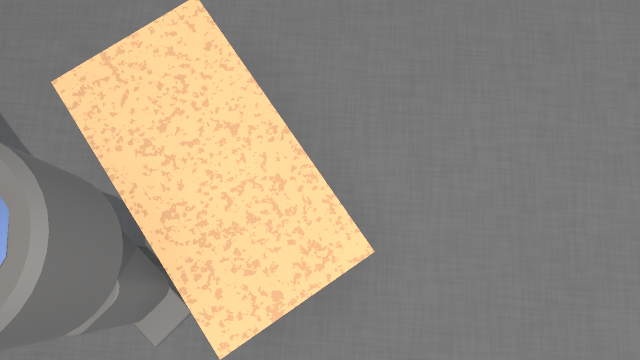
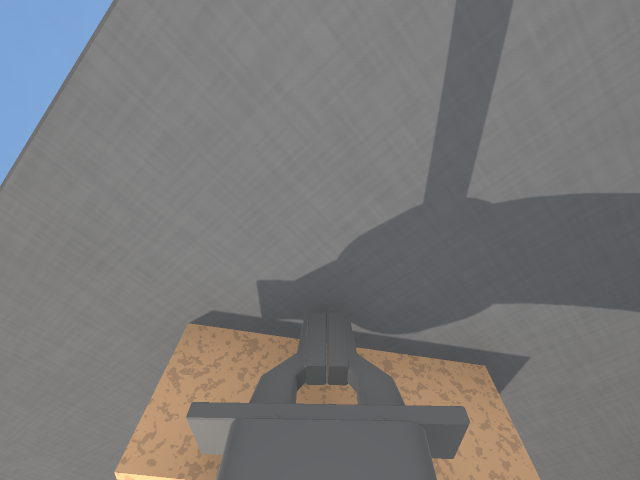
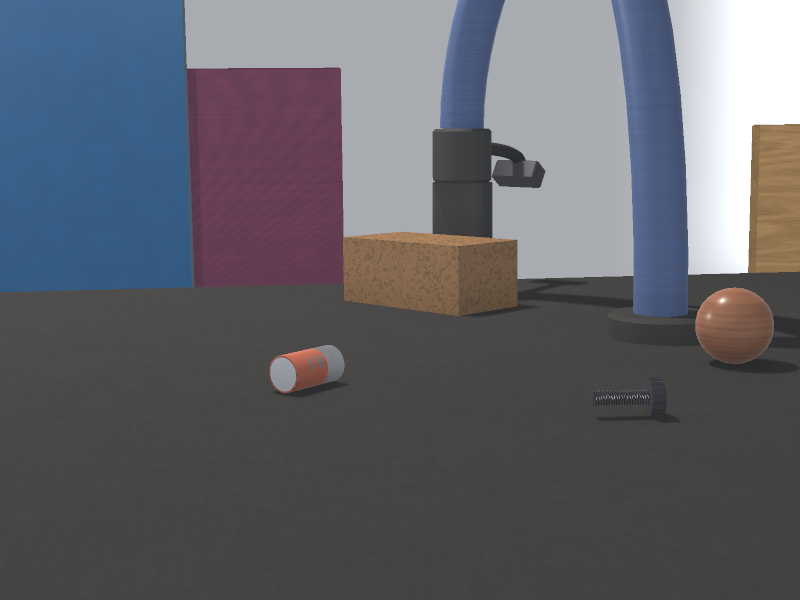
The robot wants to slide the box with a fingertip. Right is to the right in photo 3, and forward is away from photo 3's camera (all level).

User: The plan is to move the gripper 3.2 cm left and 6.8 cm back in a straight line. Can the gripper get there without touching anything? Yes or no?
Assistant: No
